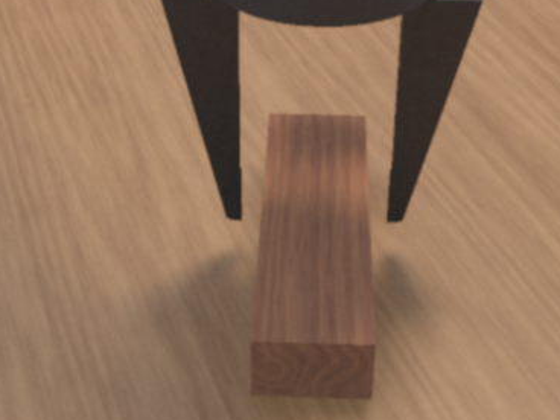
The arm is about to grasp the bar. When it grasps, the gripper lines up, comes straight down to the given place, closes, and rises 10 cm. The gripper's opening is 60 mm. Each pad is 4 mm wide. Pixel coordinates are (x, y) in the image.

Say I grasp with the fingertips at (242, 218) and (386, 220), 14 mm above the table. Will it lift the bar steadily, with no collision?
Yes.
